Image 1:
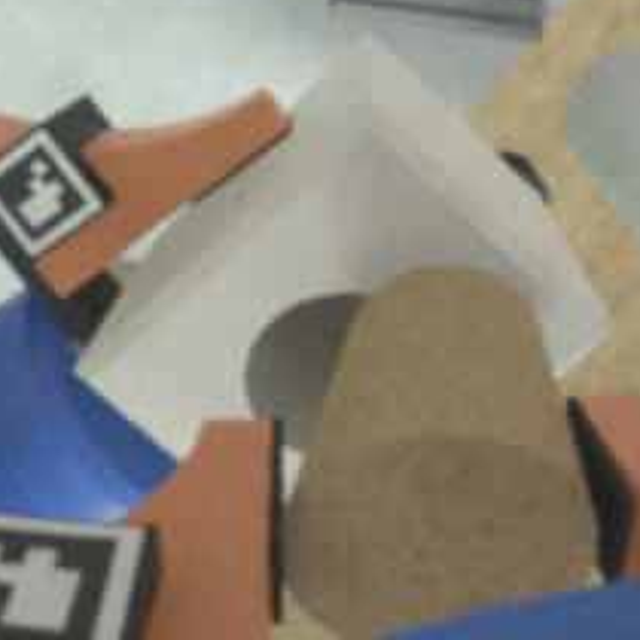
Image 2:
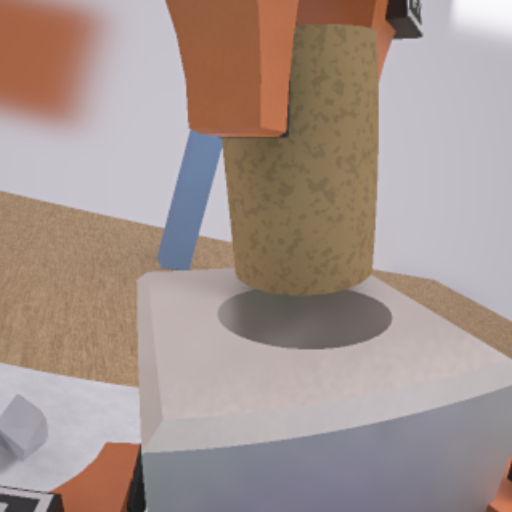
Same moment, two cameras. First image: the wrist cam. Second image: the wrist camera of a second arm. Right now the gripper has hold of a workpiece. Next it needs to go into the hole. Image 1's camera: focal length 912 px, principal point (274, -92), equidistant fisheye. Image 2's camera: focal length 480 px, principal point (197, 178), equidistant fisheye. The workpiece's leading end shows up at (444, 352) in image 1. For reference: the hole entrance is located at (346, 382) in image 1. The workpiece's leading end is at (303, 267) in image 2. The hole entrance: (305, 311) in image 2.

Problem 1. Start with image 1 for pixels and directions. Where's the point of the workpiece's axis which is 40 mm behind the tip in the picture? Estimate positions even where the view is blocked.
(436, 553)
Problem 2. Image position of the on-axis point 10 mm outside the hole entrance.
(345, 422)
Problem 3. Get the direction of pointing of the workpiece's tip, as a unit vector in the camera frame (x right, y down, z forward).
[0.18, -0.01, 0.98]
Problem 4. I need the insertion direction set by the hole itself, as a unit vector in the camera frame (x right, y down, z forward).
[0.09, -0.01, 1.00]
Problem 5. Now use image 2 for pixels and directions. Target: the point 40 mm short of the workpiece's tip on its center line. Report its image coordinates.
(294, 41)
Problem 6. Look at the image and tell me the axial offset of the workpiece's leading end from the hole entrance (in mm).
3.2 mm
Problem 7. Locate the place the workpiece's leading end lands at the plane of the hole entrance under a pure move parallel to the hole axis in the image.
(303, 284)
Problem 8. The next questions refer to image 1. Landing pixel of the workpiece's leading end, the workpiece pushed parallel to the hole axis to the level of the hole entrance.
(442, 341)
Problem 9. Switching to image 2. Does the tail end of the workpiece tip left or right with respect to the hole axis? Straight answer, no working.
left
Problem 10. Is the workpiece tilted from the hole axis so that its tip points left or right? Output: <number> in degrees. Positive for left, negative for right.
-2
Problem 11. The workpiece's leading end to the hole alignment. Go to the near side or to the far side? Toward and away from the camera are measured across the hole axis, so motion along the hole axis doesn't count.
near side
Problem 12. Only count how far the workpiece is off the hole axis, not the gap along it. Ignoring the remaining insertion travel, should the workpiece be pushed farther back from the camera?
No.
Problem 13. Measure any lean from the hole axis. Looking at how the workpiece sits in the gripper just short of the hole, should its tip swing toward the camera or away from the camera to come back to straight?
Its tip should swing 5° toward the camera.
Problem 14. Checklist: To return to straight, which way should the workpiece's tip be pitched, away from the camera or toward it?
The tip should be pitched 5° toward the camera.
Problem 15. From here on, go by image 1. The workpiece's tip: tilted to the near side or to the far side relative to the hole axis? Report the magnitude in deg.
far side, 1°
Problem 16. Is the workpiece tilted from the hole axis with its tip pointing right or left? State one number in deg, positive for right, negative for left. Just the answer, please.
5
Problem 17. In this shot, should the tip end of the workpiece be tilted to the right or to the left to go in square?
It should be tilted to the left.
